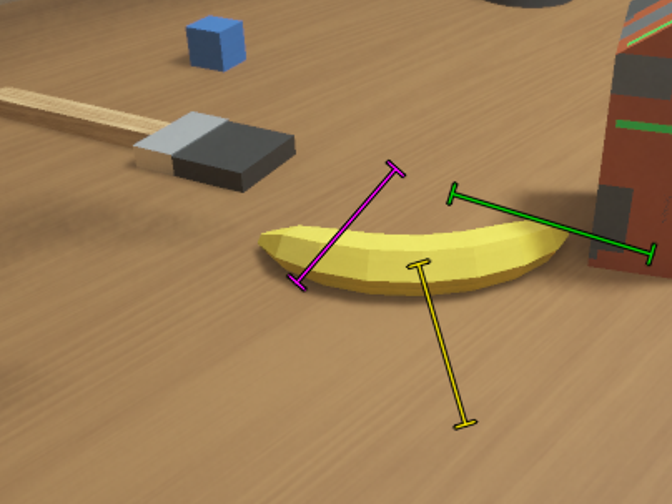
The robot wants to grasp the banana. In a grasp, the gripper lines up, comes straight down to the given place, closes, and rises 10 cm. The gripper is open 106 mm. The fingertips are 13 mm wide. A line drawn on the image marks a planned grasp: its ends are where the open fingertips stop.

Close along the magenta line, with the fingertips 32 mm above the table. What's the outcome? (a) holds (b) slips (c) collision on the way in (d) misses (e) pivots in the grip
d
